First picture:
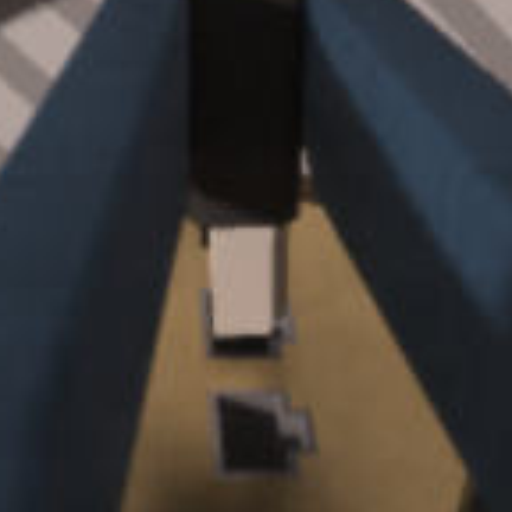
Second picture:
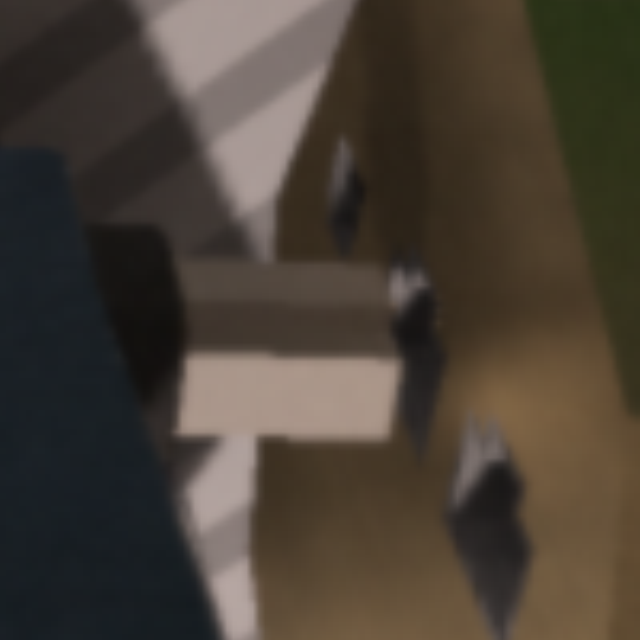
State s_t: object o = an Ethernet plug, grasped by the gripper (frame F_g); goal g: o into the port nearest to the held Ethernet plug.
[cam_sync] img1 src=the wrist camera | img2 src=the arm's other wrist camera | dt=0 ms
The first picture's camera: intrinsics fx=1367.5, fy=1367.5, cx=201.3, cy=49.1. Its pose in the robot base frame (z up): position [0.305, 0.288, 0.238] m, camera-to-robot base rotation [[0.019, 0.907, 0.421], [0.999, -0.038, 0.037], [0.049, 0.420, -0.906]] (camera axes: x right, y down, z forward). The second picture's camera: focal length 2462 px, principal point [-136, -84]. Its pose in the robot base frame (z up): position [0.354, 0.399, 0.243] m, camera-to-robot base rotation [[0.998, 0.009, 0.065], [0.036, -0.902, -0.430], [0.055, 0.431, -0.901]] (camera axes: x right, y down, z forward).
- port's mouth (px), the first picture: [239, 323]
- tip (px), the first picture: [239, 308]
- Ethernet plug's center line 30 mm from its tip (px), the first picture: [241, 80]
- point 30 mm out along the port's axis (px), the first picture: [254, 101]
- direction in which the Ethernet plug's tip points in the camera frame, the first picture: [0.00, 0.92, 0.39]
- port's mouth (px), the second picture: [408, 351]
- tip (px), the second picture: [378, 350]
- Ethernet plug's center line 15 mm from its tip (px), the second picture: [167, 344]
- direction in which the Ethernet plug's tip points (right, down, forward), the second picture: [1.00, 0.04, 0.04]
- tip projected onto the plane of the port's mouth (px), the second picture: [407, 352]
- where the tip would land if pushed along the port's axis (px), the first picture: [237, 322]
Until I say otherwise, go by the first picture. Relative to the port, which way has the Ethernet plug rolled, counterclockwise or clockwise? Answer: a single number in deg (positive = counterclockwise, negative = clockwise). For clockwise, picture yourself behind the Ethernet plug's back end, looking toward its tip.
0
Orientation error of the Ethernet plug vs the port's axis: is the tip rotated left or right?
right
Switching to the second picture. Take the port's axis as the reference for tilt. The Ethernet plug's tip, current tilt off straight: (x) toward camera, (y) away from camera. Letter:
x
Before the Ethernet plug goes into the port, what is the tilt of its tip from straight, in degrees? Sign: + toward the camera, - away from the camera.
+3°
